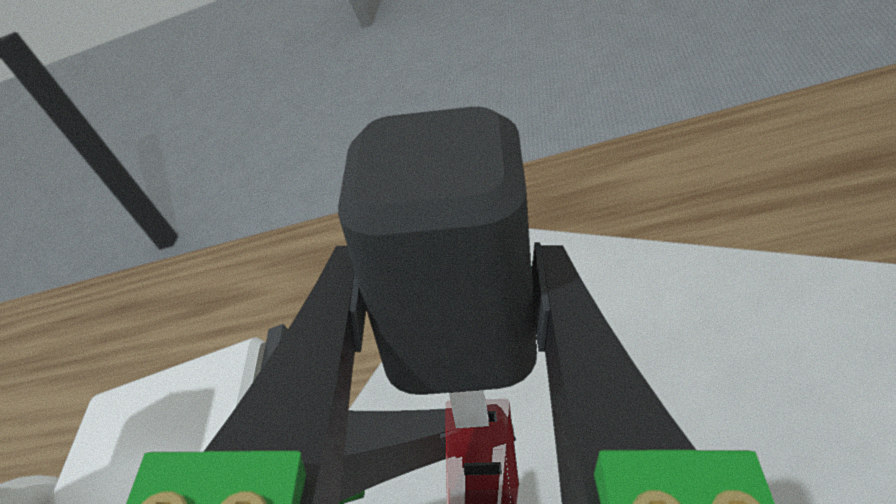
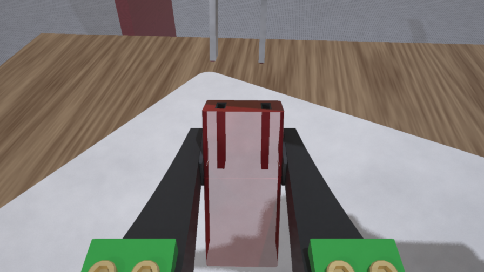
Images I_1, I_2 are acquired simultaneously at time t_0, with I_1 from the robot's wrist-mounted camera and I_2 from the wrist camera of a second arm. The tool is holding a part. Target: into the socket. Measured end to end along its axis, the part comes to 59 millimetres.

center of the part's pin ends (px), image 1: (471, 397)
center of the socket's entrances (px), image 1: (480, 442)
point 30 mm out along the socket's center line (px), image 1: (484, 346)
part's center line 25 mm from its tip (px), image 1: (456, 312)
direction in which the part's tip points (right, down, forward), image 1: [0.12, 0.73, 0.67]
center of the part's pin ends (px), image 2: (237, 60)
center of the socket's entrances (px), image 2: (243, 105)
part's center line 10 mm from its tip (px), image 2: (238, 21)
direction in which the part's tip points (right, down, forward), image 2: [-0.03, 0.90, 0.43]
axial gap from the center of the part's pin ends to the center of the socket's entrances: 12.9 mm
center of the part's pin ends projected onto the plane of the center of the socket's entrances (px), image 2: (237, 107)
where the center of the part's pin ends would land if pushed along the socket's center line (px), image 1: (470, 435)

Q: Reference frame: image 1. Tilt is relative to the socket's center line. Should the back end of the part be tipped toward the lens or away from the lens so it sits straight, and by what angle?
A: Away from the lens, 2°

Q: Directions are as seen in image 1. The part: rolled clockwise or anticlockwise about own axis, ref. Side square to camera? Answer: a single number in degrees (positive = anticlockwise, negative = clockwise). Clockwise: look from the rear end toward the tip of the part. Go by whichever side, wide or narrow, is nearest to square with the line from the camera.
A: -7

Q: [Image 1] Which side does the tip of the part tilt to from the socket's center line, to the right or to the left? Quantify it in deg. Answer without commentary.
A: 7 deg right

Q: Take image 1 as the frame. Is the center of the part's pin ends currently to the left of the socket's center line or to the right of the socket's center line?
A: left

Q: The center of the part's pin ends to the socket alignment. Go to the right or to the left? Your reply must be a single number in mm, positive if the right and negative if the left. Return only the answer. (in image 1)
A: 2.2

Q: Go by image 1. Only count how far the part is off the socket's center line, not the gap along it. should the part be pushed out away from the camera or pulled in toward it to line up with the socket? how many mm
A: pulled in toward the camera, 1.4 mm

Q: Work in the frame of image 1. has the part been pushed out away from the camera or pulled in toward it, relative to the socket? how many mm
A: pushed out away from the camera, 1.4 mm
